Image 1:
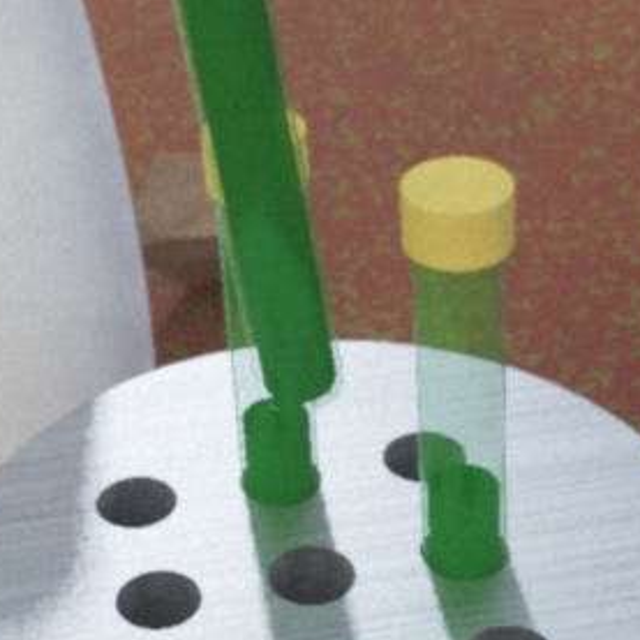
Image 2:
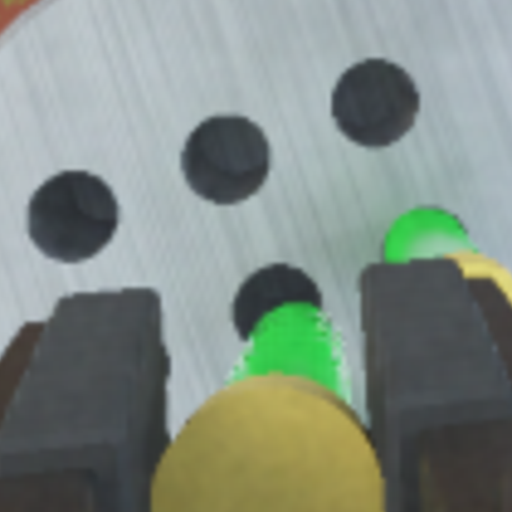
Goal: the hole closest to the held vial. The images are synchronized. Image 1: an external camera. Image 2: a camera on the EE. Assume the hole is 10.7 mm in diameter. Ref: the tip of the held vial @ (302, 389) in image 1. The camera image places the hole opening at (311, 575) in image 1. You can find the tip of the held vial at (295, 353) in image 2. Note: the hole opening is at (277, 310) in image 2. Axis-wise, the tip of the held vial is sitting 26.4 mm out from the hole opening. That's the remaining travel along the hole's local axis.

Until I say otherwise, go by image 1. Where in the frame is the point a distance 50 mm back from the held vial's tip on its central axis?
(224, 6)

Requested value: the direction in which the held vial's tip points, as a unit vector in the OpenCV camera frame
[0.23, 0.85, 0.48]

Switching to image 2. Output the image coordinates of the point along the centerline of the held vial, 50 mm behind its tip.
(285, 410)

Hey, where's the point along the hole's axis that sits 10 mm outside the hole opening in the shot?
(276, 325)

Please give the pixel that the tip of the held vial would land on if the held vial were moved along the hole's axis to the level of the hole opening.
(295, 310)

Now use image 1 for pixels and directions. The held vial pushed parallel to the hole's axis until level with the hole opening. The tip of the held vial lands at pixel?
(314, 563)

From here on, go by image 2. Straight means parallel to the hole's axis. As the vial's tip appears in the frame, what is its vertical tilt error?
Tip tilted down

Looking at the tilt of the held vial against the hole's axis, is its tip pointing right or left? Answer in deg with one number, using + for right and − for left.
1

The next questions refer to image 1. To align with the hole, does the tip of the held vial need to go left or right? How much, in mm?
left, 0.4 mm
